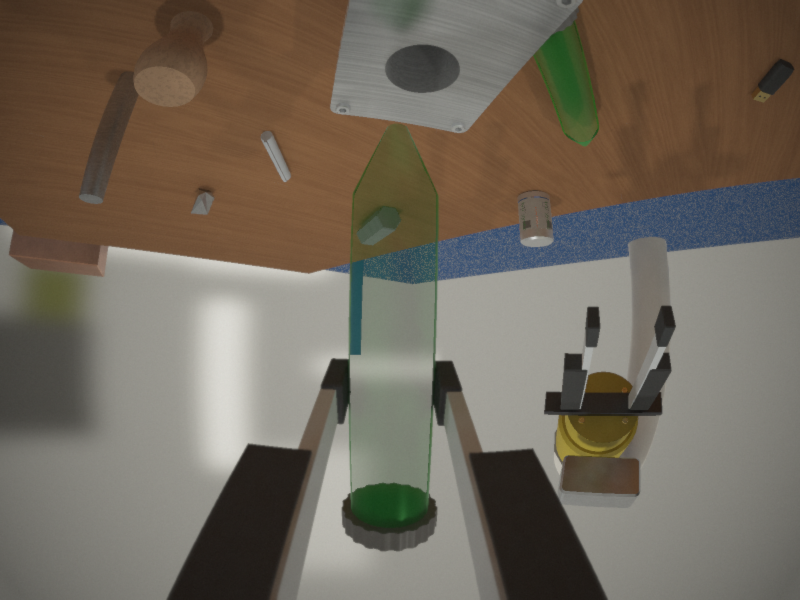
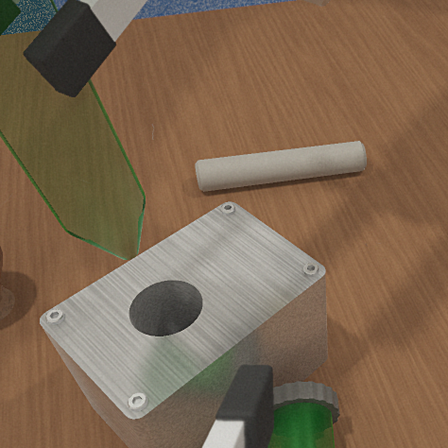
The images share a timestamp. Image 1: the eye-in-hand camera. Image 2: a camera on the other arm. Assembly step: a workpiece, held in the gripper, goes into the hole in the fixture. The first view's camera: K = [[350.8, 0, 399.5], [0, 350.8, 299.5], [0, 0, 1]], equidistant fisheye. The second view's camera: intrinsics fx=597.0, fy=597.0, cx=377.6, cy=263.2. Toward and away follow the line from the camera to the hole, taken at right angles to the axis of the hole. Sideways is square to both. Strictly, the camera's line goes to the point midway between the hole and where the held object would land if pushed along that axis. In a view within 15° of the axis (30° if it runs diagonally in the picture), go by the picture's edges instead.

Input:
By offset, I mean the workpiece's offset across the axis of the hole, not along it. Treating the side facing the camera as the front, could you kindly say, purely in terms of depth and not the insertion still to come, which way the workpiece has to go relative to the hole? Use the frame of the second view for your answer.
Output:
Toward the front
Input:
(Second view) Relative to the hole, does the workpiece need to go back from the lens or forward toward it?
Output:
Forward toward the lens, 6.7 mm.
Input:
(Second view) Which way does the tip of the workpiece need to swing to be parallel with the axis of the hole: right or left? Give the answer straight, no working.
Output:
left
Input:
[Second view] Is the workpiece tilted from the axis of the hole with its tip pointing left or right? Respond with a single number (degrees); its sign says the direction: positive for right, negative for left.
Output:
6
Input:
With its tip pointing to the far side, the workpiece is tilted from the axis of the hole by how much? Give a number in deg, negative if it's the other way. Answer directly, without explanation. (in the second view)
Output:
4
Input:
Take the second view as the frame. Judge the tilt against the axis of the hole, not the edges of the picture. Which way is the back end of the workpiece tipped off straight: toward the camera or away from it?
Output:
The back end is tipped toward the camera.
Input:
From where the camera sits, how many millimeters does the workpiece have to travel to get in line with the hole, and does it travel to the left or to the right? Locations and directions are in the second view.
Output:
5.6 mm, to the right
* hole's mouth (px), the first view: (422, 70)
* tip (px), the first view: (397, 128)
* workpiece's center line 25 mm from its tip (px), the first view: (395, 197)
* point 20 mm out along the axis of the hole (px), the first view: (423, 110)
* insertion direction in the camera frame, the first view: [0.02, -0.99, 0.11]
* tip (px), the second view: (129, 252)
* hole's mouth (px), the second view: (166, 307)
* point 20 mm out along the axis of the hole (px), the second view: (154, 273)
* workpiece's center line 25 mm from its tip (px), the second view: (102, 205)
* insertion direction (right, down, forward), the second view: [-0.05, 0.67, 0.74]
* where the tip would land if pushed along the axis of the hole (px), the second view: (147, 300)
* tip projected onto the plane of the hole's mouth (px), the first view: (398, 71)
